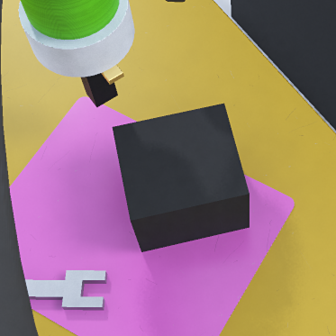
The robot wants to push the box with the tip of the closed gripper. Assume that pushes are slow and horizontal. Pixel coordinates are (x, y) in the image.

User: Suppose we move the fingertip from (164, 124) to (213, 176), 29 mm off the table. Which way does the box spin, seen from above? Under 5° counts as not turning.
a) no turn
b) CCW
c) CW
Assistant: c
